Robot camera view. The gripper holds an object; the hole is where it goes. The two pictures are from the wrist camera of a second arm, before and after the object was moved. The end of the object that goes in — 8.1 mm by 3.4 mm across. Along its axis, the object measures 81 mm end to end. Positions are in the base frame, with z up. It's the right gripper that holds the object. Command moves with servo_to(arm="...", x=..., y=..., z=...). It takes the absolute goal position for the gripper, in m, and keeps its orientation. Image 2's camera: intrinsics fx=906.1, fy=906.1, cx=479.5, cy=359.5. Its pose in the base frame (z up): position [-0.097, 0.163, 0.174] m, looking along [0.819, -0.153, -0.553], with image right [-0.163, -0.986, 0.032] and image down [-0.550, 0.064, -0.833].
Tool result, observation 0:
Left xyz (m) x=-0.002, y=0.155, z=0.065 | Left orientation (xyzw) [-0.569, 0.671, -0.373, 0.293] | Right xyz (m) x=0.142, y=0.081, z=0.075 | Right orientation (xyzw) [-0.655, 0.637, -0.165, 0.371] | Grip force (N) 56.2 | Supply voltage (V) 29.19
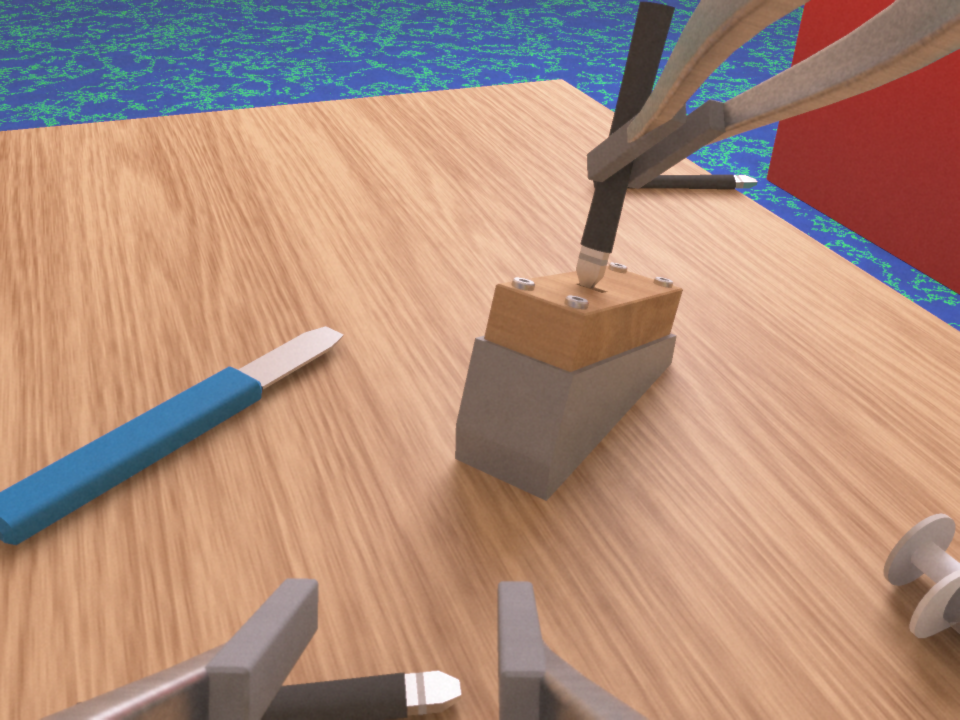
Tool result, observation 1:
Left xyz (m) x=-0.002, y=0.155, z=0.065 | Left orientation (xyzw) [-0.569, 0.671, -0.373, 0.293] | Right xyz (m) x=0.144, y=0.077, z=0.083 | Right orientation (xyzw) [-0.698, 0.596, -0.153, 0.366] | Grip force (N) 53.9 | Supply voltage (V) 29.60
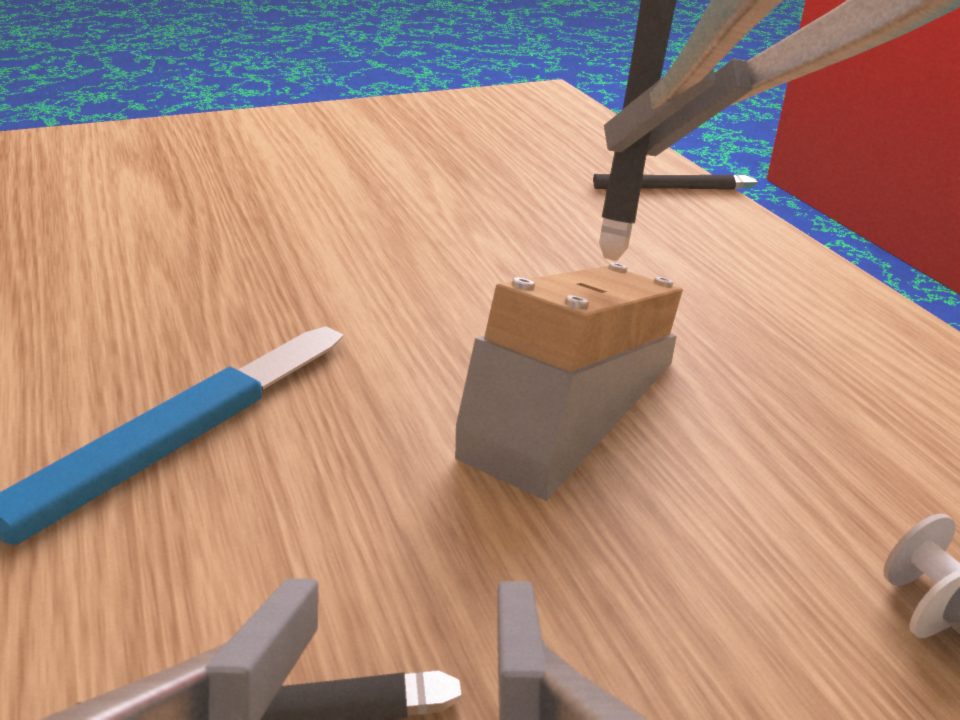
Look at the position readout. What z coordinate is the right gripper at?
0.083
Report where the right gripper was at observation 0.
x=0.142, y=0.081, z=0.075
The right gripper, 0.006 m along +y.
servo_to(arm="right", x=0.144, y=0.083, z=0.083)
